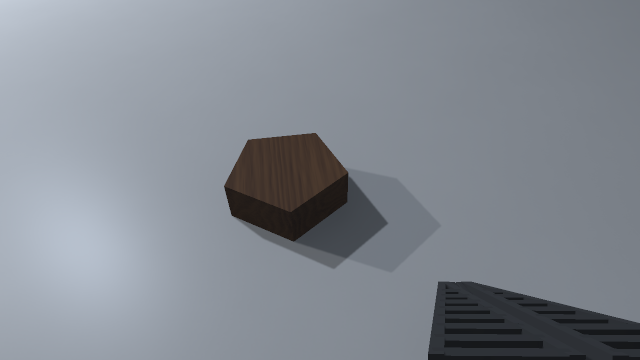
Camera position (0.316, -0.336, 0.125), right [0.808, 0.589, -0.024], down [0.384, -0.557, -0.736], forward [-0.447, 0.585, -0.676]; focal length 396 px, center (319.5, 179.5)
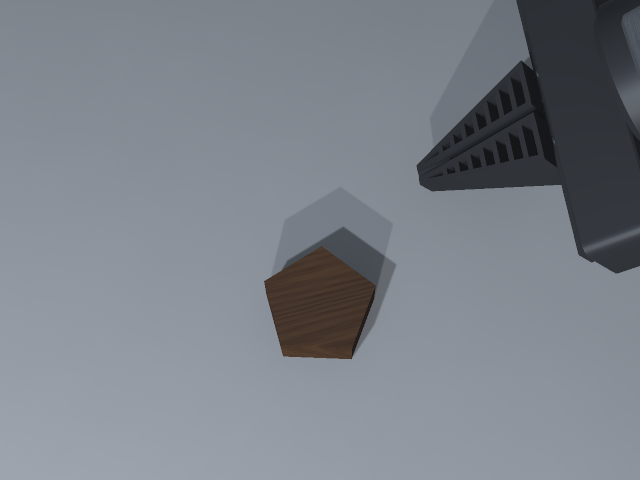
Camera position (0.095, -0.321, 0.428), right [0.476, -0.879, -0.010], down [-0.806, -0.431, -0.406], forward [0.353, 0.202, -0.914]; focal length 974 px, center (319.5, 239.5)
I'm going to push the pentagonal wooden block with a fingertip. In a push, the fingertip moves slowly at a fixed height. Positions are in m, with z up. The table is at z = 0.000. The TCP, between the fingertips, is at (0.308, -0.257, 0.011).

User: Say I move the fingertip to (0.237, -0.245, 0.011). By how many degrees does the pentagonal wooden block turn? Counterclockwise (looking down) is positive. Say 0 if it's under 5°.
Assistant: 0
